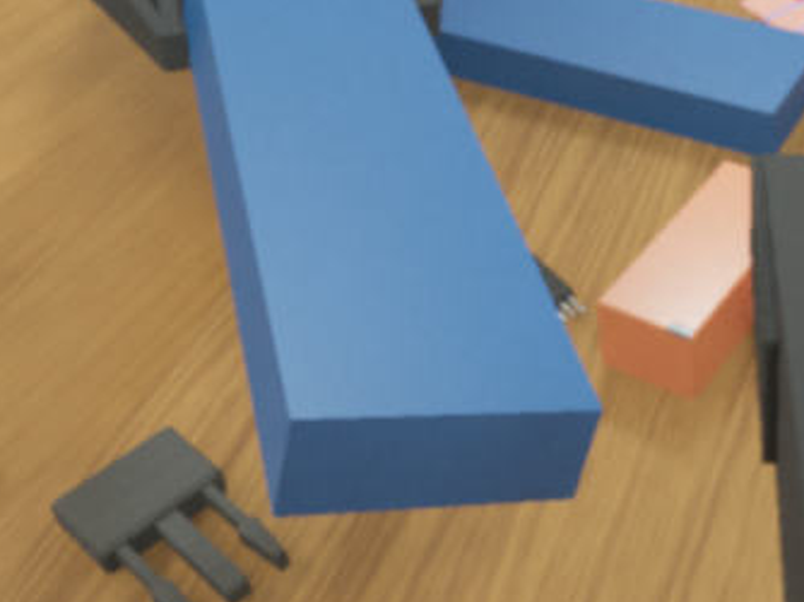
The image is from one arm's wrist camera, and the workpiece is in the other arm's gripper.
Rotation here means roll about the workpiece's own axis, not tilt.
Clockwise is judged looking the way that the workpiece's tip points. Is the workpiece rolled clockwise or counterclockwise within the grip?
Counterclockwise
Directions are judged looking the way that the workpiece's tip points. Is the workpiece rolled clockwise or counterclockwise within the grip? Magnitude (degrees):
14 degrees counterclockwise
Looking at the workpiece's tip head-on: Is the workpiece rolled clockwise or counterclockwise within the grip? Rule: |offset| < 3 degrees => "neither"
Clockwise
